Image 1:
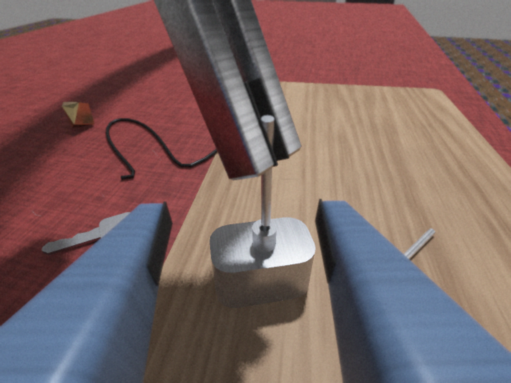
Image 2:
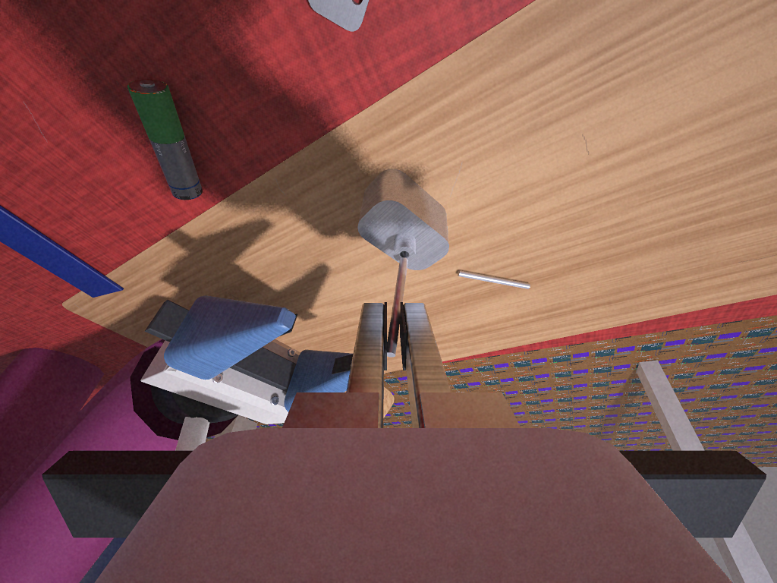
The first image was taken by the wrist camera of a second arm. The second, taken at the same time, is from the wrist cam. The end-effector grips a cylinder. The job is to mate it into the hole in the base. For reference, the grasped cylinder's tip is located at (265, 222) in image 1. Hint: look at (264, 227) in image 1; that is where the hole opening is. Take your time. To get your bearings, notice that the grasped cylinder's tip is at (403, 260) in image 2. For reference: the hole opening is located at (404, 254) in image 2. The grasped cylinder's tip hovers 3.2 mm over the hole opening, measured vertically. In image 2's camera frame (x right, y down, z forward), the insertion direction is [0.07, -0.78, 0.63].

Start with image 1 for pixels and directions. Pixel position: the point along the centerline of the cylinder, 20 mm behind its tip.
(266, 187)
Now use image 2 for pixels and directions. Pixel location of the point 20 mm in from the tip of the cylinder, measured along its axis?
(399, 294)
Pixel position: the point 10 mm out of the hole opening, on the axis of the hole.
(403, 270)
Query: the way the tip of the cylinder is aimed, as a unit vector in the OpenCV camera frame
[0.14, -0.80, 0.58]
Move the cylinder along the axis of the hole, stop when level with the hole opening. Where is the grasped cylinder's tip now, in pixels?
(404, 255)
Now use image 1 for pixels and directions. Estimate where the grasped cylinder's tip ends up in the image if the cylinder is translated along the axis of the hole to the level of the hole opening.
(265, 228)
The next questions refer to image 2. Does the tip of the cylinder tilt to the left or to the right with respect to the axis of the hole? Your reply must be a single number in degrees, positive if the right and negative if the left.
+4
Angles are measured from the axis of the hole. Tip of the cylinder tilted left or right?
Right
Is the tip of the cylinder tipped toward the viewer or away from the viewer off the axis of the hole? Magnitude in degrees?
toward, 3°
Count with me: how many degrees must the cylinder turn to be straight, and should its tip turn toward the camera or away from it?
3 degrees, away from the camera.
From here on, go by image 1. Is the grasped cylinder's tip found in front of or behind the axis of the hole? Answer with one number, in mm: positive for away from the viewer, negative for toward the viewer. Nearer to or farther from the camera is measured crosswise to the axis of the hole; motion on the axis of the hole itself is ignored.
-0.4
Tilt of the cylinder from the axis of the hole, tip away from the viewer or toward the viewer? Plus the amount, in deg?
away, 5°
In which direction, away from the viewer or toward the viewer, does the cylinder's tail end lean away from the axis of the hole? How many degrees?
toward, 5°
